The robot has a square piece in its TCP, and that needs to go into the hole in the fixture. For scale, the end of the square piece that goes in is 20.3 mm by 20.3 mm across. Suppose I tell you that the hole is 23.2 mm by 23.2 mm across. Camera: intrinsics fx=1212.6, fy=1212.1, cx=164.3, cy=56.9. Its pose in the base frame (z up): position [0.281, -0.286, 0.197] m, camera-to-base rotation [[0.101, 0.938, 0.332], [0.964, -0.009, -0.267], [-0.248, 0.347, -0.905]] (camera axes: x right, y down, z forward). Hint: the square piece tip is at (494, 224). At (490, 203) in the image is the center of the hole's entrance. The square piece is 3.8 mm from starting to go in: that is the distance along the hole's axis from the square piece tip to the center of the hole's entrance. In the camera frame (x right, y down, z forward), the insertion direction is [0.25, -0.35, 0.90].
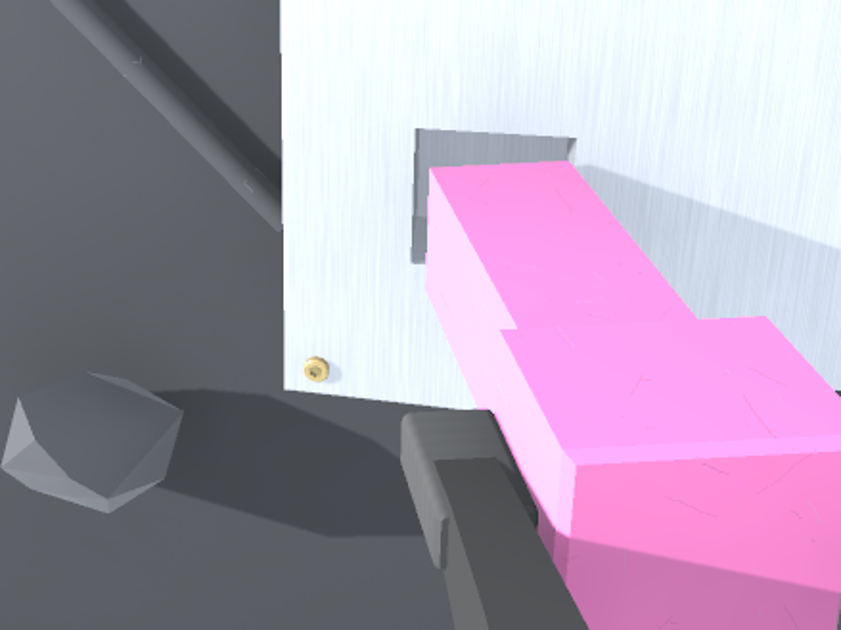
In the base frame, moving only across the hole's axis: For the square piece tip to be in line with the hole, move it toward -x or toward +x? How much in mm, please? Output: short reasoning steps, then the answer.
Move to the right ≈ -0.5 mm, along [0.02, 1.00, 0.00]
Move further from the camera ≈ -1.6 mm, along [1.00, -0.02, 0.00]
x: -0.5 × 0.02 + -1.6 × 1.0 = -1.6 mm
Answer: -x, 1.6 mm

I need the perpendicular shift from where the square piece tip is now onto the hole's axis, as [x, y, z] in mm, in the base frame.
[-1.6, -0.5, 0.0]

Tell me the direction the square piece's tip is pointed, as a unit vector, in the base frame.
[-0.01, -0.27, -0.96]

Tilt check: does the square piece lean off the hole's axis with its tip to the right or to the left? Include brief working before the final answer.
Tip at (494, 224)
50 mm back along its center line: (623, 437)
If it were straight, that would be at (493, 436)
The difference has a component of 130.7 px to the right
At about 9.53 px/mm, that's 130.7 / 9.53 = 13.7 mm
Its rear end leans asin(13.7 / 50) = 16° that way, so its tip points to the left
Answer: left

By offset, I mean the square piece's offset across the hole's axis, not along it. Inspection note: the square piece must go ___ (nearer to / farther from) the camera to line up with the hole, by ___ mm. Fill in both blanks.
Nearer to, 1.6 mm

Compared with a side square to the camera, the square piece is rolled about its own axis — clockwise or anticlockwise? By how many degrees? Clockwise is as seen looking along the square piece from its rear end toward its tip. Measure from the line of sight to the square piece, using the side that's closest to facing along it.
clockwise, 30 deg

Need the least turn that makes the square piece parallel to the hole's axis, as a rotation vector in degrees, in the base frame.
[16, 0, 0]
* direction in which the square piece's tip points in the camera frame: [-0.03, -0.34, 0.94]
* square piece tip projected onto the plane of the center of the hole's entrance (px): (494, 212)
